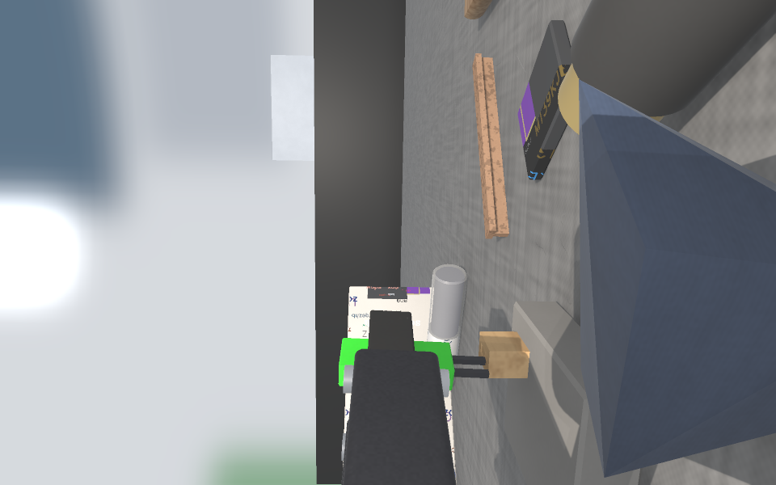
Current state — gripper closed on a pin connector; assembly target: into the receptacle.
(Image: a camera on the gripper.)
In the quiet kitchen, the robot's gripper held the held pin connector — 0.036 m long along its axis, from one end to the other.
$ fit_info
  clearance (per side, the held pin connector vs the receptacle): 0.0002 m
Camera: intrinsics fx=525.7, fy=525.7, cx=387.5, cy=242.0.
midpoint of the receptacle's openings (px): (483, 353)
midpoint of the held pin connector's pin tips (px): (486, 367)
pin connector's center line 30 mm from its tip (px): (366, 362)
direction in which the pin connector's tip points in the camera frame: [1.00, 0.05, 0.02]
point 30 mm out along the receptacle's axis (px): (367, 353)
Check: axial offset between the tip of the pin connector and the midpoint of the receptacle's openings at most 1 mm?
yes
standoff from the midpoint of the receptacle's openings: 0 mm
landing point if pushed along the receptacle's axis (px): (487, 367)
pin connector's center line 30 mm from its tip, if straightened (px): (366, 366)
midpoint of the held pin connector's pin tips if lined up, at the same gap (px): (482, 353)
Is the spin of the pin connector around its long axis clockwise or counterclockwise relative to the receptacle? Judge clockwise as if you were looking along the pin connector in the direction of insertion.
clockwise
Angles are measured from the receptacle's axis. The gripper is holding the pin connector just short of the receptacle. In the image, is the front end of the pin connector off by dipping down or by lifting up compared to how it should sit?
down
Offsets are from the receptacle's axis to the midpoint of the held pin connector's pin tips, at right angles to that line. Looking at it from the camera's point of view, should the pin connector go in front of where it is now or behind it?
behind
